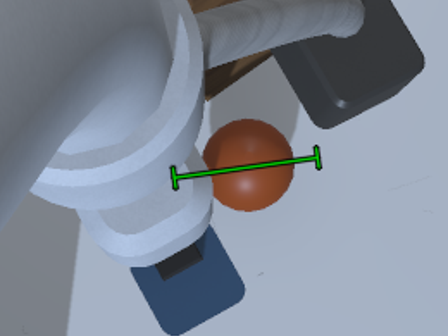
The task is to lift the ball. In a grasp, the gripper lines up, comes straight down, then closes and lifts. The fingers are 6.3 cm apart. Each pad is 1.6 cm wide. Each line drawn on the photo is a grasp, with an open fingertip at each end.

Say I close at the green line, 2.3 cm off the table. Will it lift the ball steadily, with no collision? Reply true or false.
true
